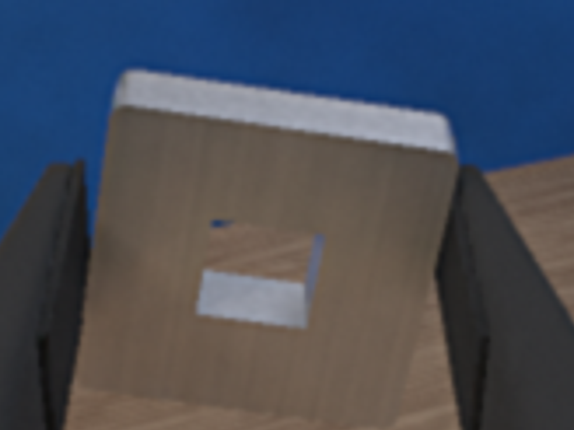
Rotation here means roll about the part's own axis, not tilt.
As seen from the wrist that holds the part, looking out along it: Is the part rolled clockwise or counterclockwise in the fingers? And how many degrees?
9° clockwise
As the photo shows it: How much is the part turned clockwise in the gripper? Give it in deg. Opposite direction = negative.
9
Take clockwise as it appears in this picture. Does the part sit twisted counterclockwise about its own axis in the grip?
no
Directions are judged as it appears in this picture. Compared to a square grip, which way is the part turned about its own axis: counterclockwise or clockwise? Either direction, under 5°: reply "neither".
clockwise
